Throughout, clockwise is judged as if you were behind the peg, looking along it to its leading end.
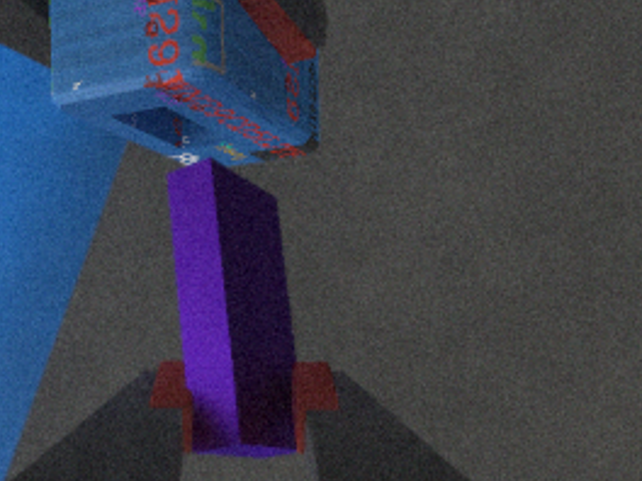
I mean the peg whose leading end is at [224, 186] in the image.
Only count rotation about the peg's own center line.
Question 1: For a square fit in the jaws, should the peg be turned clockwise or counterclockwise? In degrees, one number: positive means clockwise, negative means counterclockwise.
32
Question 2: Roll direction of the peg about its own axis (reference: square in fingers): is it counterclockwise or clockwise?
counterclockwise
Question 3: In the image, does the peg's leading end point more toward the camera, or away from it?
away
